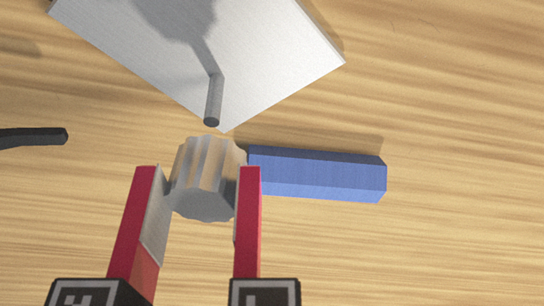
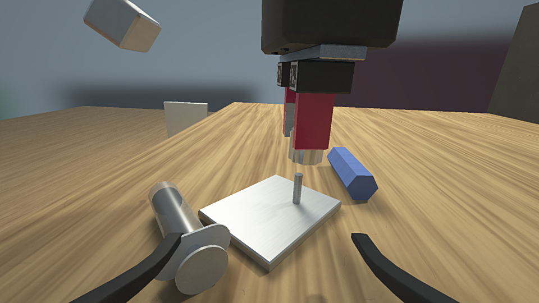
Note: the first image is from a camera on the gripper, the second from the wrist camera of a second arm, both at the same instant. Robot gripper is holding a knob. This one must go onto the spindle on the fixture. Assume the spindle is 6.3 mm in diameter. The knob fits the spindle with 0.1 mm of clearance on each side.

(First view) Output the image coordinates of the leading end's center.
[213, 155]
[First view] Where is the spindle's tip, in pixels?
[211, 122]
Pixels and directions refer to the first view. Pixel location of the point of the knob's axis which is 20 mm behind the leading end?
[202, 203]
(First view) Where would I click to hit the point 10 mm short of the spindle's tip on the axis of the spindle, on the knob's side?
[208, 142]
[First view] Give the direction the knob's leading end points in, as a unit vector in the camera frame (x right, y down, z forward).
[0.09, -0.81, 0.58]
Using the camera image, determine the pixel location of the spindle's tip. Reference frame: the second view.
[298, 174]
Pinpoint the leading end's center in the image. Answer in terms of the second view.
[304, 157]
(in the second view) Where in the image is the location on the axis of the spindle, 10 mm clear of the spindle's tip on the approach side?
[299, 162]
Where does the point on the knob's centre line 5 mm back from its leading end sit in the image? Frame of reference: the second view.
[305, 151]
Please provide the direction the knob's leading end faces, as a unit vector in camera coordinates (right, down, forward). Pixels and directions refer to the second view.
[-0.06, 0.91, 0.42]
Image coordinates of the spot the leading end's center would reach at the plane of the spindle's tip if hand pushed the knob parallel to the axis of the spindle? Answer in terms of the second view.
[303, 173]
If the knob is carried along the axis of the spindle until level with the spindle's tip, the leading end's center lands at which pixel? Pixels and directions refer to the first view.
[216, 129]
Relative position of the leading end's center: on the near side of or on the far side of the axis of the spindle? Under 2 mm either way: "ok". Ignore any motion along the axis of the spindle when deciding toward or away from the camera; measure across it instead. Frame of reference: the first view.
far side
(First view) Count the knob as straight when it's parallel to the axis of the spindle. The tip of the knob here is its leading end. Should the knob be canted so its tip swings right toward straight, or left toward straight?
Left
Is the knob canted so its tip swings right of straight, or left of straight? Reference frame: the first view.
Right
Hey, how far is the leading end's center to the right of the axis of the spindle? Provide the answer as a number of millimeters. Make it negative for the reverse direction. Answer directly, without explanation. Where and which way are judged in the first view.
2.4
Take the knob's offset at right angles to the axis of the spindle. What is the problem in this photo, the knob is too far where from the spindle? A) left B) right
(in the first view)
B
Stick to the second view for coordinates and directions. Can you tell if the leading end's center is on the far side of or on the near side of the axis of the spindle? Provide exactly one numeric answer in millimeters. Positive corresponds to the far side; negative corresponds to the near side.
2.8
